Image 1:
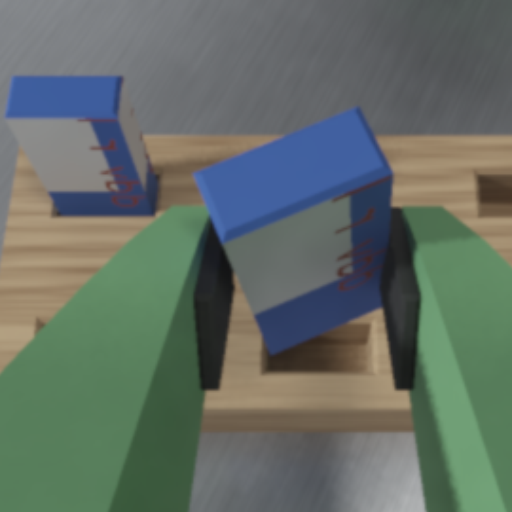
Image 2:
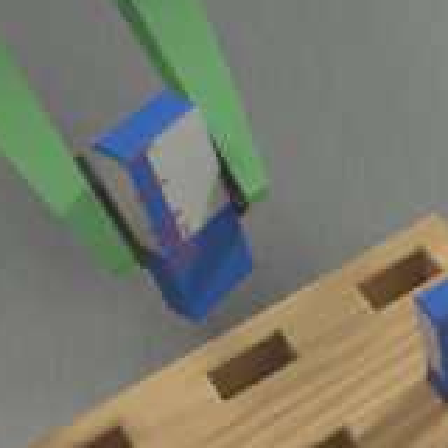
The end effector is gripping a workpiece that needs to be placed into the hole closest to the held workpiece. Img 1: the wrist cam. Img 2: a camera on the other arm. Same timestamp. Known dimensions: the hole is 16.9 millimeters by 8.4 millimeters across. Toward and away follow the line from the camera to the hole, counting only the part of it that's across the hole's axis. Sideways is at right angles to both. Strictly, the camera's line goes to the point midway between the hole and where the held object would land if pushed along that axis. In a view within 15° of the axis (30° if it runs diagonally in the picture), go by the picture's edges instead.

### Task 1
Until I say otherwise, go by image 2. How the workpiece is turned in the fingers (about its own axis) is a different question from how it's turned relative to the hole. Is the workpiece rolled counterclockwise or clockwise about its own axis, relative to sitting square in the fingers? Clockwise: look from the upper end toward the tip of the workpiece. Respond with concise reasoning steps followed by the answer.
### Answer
Across its tip, its midline runs from [186, 315] to [239, 264]
Square in the fingers, that would run from [177, 307] to [248, 272]
So it's rolled about 23° counterclockwise
So: Counterclockwise
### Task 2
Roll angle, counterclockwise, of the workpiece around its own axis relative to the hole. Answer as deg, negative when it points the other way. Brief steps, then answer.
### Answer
Across its tip, its midline runs from [186, 315] to [239, 264]
Matched to the hole, that would run from [177, 307] to [248, 272]
So it's rolled about 23° counterclockwise
So: 23
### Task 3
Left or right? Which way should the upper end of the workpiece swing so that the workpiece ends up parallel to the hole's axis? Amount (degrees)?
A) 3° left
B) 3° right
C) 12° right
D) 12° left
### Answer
A
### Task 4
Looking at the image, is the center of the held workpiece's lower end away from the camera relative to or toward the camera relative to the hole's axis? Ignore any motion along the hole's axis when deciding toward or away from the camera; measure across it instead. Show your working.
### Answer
Image 2: tip at [213, 289], hole at [250, 365]
Image 1: tip at [316, 308], hole at [319, 345]
Let g be the gap along the axis, d the offset away from image 2's camera, and s the offset to the right in image 2
s ≈ 0.5 mm
In image 2 it looks 15.6 mm out along the axis: 0.56 g + 0.83 d = 15.6
In image 1 it looks 4.9 mm out along the axis: 0.33 g - 0.94 d + 0.04 s = 4.9
Solving: g = 23.4 mm, d = 3.0 mm
So: Away
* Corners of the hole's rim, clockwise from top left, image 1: [266, 321], [371, 321], [373, 371], [265, 371]
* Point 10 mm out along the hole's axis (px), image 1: [320, 323]
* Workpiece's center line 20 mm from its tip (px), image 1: [306, 252]
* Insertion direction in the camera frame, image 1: [0.00, 0.40, 0.92]
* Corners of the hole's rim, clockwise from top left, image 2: [204, 372], [276, 330], [295, 357], [222, 401]
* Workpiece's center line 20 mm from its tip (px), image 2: [181, 213]
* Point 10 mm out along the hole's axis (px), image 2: [236, 339]
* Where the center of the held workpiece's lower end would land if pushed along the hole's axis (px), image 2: [246, 353]
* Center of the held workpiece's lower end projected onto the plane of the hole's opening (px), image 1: [315, 362]
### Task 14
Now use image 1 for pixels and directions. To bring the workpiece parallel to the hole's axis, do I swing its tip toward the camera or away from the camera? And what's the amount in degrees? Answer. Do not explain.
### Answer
4° toward
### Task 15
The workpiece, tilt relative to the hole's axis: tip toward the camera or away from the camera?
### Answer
Away
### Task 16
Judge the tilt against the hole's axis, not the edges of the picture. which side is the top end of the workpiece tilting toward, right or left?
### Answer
left
